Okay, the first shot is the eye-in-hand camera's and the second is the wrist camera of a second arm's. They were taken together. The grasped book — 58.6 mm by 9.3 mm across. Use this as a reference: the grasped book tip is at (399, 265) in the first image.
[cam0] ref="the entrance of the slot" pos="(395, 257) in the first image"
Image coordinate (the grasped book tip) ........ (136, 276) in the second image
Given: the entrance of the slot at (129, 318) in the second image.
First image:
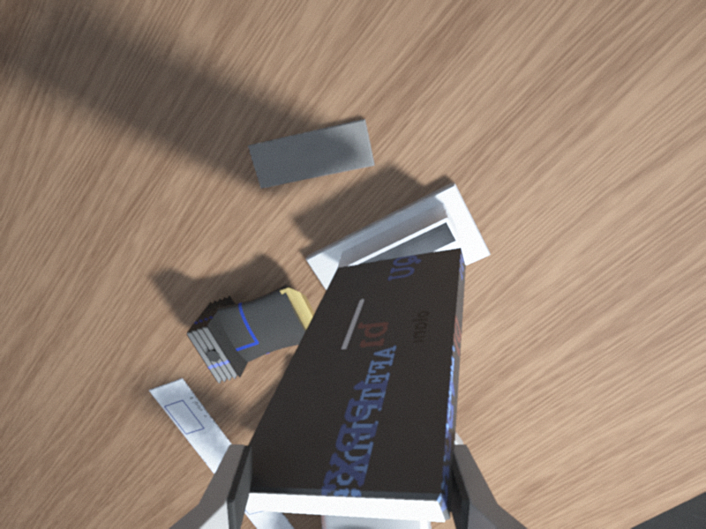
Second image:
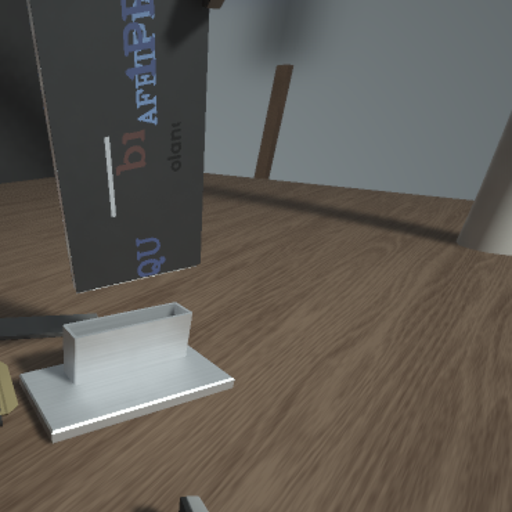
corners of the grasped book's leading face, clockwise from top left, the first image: (339, 267), (460, 247), (464, 262), (344, 280)
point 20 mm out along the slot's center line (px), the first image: (394, 275)
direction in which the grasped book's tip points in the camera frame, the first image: [0.25, -0.51, 0.82]
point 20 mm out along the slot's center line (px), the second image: (132, 279)
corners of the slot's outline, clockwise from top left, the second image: (66, 325), (174, 303), (188, 312), (76, 336)
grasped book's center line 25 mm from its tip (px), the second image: (132, 224)
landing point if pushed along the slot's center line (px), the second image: (133, 314)
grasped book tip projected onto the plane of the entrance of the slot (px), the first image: (399, 248)
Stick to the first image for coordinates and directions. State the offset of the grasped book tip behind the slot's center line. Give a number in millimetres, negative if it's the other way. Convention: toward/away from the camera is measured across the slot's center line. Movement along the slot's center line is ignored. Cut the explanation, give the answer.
-5
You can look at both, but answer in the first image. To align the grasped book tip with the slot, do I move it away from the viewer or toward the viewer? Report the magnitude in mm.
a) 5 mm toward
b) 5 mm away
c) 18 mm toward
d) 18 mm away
b
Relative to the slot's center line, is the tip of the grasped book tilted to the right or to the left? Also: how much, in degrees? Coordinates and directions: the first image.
8 degrees right
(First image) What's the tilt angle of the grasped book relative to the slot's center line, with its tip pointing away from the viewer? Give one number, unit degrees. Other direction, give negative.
-7
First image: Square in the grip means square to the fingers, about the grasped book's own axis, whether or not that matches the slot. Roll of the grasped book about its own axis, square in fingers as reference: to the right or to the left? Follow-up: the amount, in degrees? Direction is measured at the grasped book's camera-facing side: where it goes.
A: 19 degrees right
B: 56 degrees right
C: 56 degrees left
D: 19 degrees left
D
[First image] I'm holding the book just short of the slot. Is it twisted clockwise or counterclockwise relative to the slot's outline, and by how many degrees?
Clockwise, 12 degrees.
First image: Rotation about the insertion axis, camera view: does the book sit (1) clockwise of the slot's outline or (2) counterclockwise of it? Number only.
1
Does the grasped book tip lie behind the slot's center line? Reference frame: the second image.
yes
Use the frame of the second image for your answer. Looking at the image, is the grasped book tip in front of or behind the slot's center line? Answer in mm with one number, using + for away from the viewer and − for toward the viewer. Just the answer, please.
5
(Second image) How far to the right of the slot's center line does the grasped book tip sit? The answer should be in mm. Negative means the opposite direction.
2
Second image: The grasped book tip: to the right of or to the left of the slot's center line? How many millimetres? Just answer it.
2 mm right
